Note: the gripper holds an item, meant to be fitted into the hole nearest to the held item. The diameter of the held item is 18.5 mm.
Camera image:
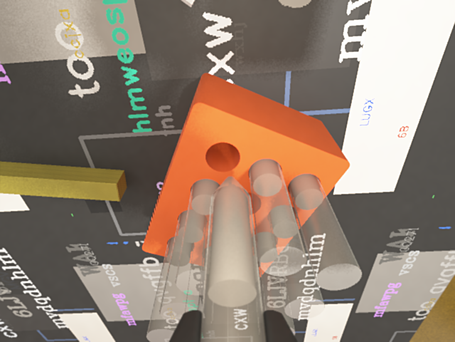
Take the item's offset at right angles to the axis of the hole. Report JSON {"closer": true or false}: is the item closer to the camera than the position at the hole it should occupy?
{"closer": false}
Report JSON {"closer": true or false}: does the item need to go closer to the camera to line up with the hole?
{"closer": true}
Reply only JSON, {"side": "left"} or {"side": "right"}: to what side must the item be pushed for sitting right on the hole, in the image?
{"side": "left"}
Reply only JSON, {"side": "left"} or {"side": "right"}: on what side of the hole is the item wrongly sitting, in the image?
{"side": "right"}
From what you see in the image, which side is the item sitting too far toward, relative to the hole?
The right
